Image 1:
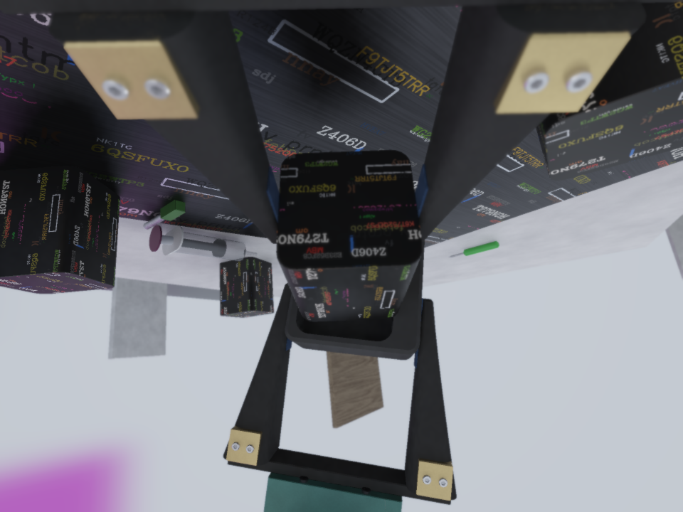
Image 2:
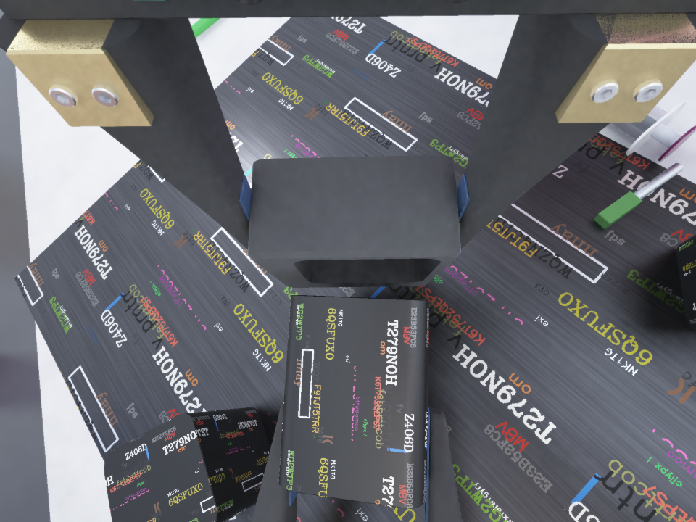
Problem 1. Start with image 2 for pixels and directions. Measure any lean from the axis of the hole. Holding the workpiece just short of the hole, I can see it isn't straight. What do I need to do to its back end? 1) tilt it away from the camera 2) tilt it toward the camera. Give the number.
2
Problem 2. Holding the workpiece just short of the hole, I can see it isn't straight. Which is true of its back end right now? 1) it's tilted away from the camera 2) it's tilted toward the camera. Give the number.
1
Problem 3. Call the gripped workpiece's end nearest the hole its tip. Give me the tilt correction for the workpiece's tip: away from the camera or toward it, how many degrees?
Away from the camera, 5°
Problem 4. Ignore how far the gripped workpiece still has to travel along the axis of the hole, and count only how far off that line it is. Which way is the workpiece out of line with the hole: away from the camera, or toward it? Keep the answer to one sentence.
It is out of line away from the camera.
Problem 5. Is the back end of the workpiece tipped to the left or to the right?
left
